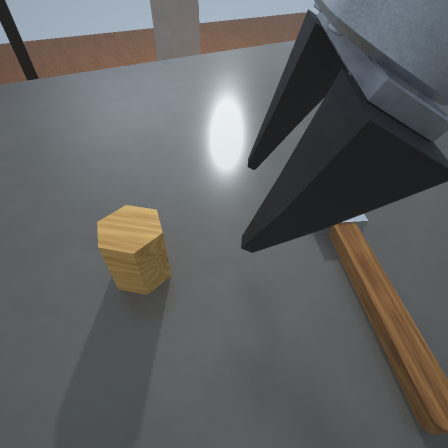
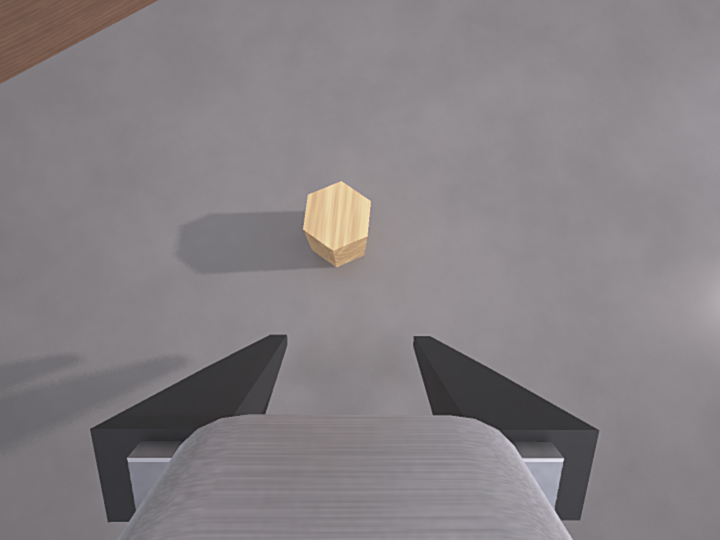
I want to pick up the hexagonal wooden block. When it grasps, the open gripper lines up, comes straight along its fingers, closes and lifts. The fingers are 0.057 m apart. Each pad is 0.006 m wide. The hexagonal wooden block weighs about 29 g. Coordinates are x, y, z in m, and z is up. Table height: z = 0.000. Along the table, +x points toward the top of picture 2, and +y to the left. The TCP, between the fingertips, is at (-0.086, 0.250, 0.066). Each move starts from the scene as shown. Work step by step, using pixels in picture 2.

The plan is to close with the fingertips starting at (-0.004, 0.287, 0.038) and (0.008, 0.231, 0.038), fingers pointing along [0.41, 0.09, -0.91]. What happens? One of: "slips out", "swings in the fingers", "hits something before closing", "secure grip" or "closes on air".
Open fingertips: (286, 195) and (382, 177)
Their height above the table: 0.038 m
Way in: clear.
The fingers overlap it by 0.008 m from their tips.
They meet a corner or a slope.
That's too steep for friction to hold.
Answer: slips out

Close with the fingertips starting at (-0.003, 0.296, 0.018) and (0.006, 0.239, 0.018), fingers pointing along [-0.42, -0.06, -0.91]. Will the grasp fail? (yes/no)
Open fingertips: (278, 206) and (367, 195)
Their height above the table: 0.018 m
Way in: clear.
The fingers overlap it by 0.004 m from their tips.
They only catch its edge, so the first finger pushes it aside.
Answer: yes

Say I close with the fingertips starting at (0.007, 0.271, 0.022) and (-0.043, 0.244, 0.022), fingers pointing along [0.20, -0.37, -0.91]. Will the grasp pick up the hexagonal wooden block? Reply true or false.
Open fingertips: (317, 189) and (360, 267)
Their height above the table: 0.022 m
Way in: clear.
The fingers overlap it by 0.025 m from their tips.
Width at the pads: 0.035 m
Once gripped, the pads press on it head-on.
Weight: about 29 g
Center of mass: (338, 227)
The pads can hold that.
Answer: true

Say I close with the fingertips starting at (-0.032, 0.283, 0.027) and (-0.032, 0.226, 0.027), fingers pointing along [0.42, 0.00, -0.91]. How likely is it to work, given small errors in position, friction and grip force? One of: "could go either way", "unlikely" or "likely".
Open fingertips: (295, 248) and (390, 249)
Their height above the table: 0.027 m
Way in: clear.
The fingers overlap it by 0.018 m from their tips.
They meet a corner or a slope.
That's too steep for friction to hold.
Answer: unlikely

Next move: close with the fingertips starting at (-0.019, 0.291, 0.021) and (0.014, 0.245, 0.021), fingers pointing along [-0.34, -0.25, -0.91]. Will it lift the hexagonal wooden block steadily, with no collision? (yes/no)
Open fingertips: (284, 229) and (359, 180)
Their height above the table: 0.021 m
Way in: clear.
The fingers overlap it by 0.007 m from their tips.
They only catch its edge, so the first finger pushes it aside.
Answer: no

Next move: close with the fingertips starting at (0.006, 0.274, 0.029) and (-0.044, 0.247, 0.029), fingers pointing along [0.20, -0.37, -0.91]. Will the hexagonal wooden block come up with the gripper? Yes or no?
Open fingertips: (311, 186) and (356, 266)
Their height above the table: 0.029 m
Way in: clear.
The fingers overlap it by 0.018 m from their tips.
Width at the pads: 0.035 m
Once gripped, the pads press on it head-on.
Weight: about 29 g
Center of mass: (338, 227)
The pads can hold that.
Answer: Yes
